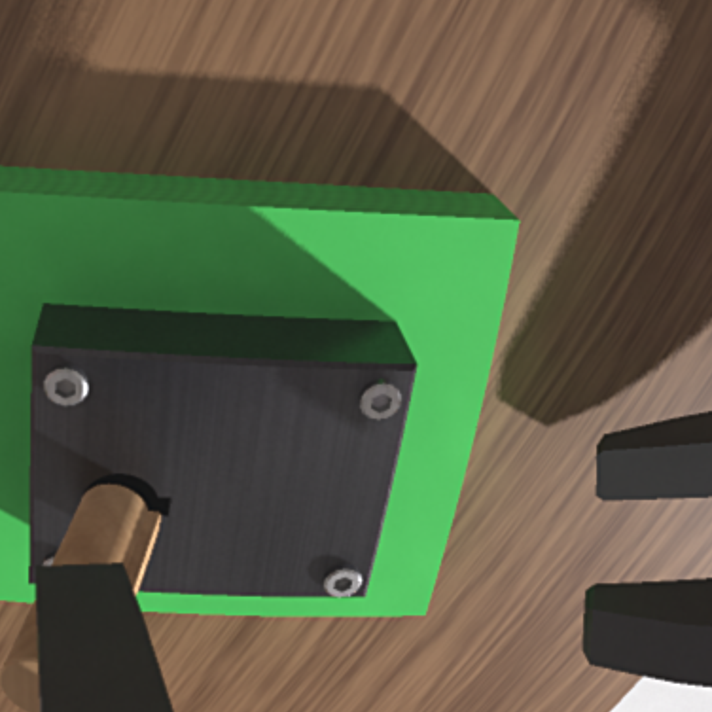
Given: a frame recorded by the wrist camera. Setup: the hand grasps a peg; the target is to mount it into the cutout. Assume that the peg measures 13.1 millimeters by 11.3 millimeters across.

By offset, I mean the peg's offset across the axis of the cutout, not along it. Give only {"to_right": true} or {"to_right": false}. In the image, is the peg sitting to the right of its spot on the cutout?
{"to_right": false}
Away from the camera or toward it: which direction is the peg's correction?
Toward the camera.
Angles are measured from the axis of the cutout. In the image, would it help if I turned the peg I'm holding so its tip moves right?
No
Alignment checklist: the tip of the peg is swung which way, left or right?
right
